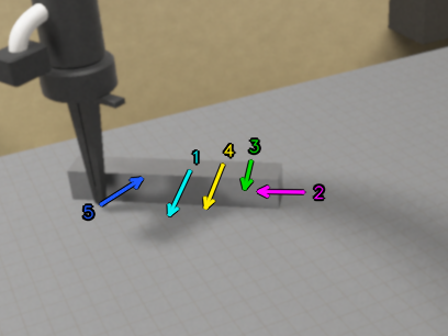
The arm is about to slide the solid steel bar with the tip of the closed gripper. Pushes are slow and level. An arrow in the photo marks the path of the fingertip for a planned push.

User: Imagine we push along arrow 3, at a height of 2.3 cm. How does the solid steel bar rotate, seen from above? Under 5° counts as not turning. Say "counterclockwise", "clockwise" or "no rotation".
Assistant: clockwise
